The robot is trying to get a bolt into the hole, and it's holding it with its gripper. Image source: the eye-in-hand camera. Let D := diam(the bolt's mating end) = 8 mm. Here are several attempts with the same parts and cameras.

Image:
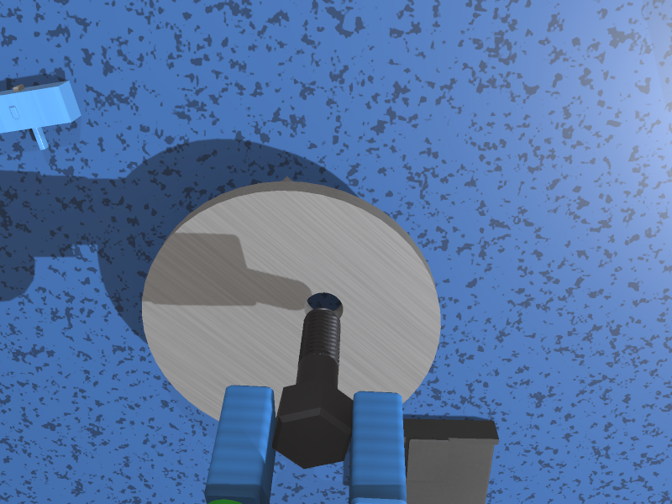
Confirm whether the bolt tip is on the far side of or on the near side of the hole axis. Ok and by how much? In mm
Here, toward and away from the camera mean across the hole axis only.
2 mm to the near side

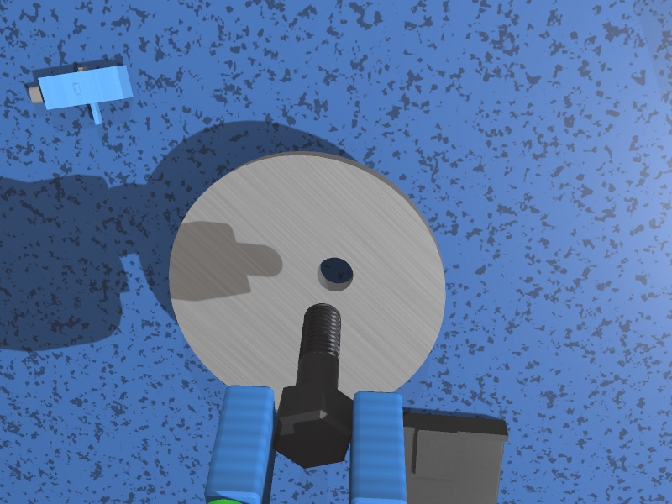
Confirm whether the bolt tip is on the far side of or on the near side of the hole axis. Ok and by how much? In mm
2 mm to the far side
